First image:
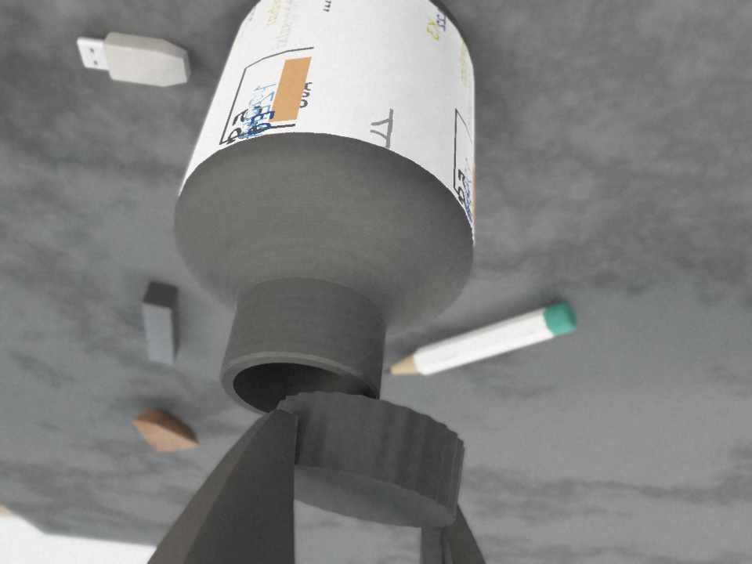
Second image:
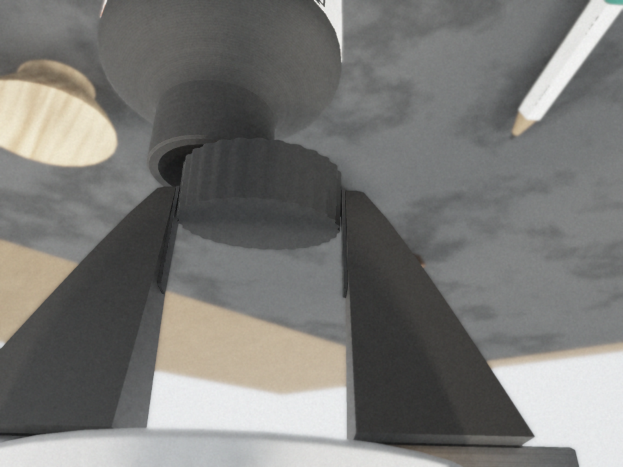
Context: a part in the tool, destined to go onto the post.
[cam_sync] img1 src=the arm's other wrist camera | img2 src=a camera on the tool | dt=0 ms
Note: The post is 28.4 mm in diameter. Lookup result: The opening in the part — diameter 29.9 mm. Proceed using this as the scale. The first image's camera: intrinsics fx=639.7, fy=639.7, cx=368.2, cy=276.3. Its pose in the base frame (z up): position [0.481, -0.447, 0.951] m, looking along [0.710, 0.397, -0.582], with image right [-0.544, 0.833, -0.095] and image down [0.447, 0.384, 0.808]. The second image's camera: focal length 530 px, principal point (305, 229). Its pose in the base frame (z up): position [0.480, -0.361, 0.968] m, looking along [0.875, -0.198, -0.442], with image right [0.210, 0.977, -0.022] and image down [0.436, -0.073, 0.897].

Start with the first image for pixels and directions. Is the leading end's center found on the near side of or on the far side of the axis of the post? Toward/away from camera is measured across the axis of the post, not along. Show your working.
The first image: leading end at (369, 431), post at (299, 394)
The second image: leading end at (263, 175), post at (210, 174)
Let g be the gap along the axis, d the offset away from the first image's camera, and s the offset to the right in the first image
s ≈ 13.2 mm
In the first image it looks 4.4 mm out along the axis: 0.91 g + 0.41 d - 0.03 s = 4.4
In the second image it looks 11.3 mm across the axis (right is positive): 0.79 d + 0.61 s = 11.3
Solving: g = 3.4 mm, d = 4.1 mm
So: Far side
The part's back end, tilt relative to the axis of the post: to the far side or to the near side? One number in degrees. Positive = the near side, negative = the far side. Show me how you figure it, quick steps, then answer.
Leading end at (369, 431)
10 mm back along its center line: (357, 487)
If it were straight, that would be at (364, 487)
The difference has a component of 1.6 px to the far side
At about 1.88 px/mm, that's 1.6 / 1.88 = 0.9 mm
Its back end leans asin(0.9 / 10) = 5° that way, so its leading end points to the near side
So: -5
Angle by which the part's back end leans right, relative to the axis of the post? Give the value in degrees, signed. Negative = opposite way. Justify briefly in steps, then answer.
Leading end at (369, 431)
10 mm back along its center line: (357, 487)
If it were straight, that would be at (364, 487)
The difference has a component of 6.4 px left
At about 5.9 px/mm, that's 6.4 / 5.9 = 1.1 mm
Its back end leans asin(1.1 / 10) = 6° that way, so its leading end points right
So: -6
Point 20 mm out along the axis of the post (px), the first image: (278, 510)
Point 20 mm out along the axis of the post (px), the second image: (200, 254)
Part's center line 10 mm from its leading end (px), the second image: (259, 218)
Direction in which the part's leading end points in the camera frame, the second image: [0.05, -0.95, 0.32]
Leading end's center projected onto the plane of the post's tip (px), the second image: (264, 162)
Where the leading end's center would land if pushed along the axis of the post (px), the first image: (371, 413)
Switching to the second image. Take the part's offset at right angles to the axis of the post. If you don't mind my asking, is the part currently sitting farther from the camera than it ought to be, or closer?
closer
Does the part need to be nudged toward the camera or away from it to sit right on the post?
Away from it
